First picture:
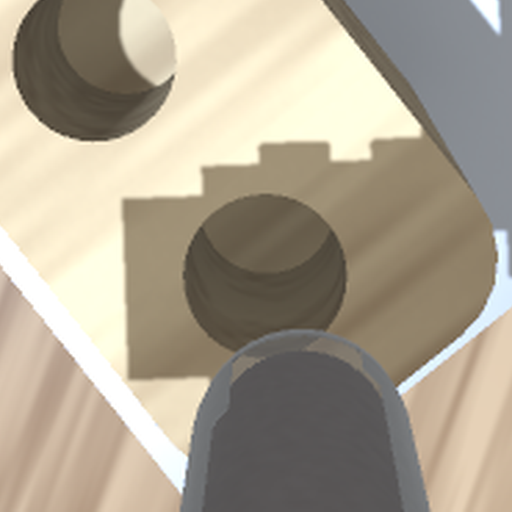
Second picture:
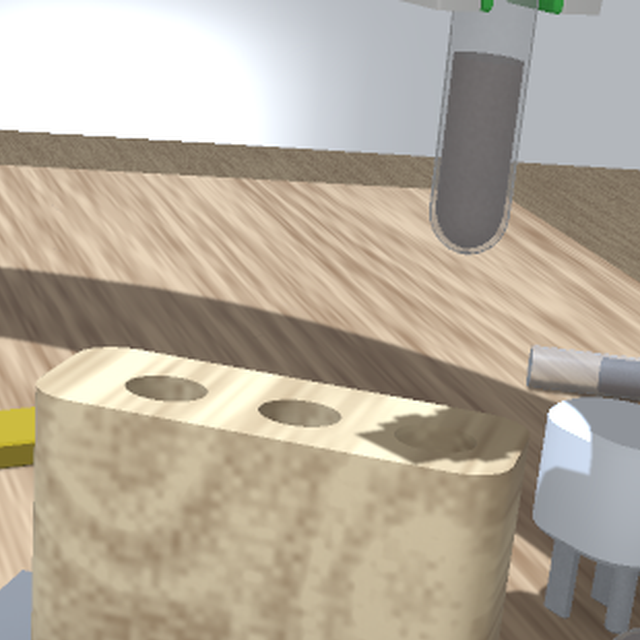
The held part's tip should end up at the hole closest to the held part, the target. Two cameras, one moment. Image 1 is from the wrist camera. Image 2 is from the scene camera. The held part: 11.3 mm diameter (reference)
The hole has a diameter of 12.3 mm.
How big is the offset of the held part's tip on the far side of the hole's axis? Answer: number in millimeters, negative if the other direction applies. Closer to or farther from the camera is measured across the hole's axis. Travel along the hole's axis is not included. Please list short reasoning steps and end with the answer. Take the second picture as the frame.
The second picture: tip at (464, 252), hole at (435, 438)
The first picture: tip at (300, 402), hole at (265, 276)
Let g be the gap along the axis, d the offset away from the second picture's camera, and s the offset to the right in the second picture
s ≈ 0.7 mm
In the second picture it looks 26.1 mm out along the axis: 0.95 g + 0.32 d = 26.1
In the first picture it looks 6.6 mm out along the axis: 0.3 g - 0.73 d + 0.62 s = 6.6
Solving: g = 26.6 mm, d = 2.5 mm
So: 2.5

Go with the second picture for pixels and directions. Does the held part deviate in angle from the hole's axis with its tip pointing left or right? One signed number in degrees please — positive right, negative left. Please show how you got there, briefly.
Tip at (464, 252)
30 mm back along its center line: (492, 27)
If it were straight, that would be at (493, 27)
The difference has a component of 0.3 px left
At about 7.51 px/mm, that's 0.3 / 7.51 = 0.0 mm
Its rear end leans asin(0.0 / 30) = 0° that way
So: 0
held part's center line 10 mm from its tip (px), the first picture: (303, 488)
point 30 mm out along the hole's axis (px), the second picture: (461, 232)
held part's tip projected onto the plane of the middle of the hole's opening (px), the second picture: (441, 433)
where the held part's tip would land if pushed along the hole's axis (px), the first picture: (294, 258)
